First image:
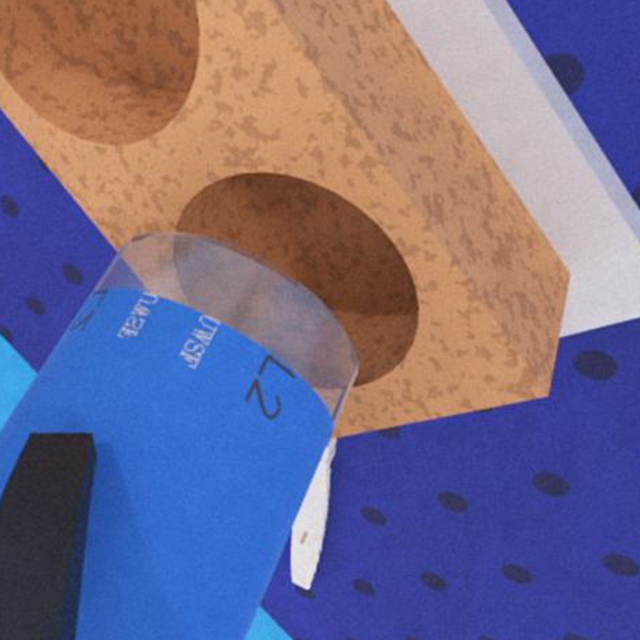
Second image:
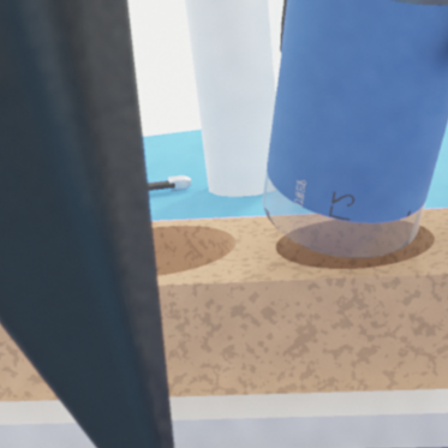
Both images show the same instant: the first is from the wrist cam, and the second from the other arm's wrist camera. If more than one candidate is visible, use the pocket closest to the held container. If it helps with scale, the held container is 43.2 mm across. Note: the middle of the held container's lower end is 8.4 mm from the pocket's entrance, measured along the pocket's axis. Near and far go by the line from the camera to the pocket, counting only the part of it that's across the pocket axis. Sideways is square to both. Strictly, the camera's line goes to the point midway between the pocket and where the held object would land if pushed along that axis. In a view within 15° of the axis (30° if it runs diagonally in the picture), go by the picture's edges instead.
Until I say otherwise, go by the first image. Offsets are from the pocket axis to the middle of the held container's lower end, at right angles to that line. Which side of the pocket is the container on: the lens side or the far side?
the far side
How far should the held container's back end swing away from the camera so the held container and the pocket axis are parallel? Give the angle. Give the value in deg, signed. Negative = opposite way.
-19
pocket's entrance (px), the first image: [285, 289]
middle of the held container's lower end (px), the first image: [237, 308]
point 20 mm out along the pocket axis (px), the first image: [234, 365]
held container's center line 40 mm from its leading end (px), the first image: [113, 539]
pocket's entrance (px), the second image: [354, 241]
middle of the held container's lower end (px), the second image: [339, 216]
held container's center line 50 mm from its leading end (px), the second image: [376, 35]
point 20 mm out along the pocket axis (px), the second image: [351, 170]
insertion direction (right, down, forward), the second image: [0.06, 0.89, 0.44]
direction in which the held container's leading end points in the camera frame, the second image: [-0.16, 0.74, 0.66]
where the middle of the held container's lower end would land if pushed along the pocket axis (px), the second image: [341, 245]
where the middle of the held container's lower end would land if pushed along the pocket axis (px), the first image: [258, 280]
